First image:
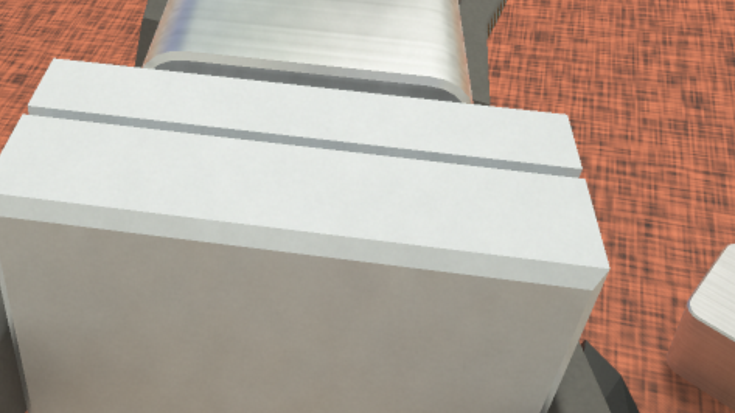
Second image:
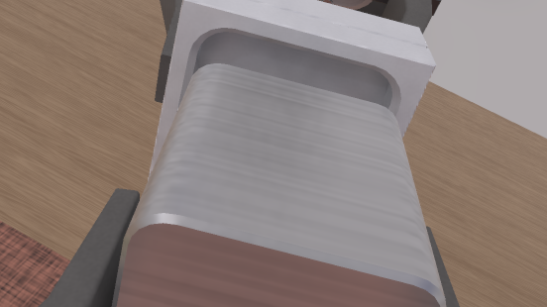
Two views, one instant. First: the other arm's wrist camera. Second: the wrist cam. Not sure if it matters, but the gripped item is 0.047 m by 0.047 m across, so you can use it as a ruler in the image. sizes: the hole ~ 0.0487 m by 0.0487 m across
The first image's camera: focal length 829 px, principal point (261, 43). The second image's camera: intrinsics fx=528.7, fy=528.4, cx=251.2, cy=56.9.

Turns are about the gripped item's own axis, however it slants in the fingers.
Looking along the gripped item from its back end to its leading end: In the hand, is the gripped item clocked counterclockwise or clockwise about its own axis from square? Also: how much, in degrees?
9.9° clockwise

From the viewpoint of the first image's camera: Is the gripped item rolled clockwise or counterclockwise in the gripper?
Counterclockwise
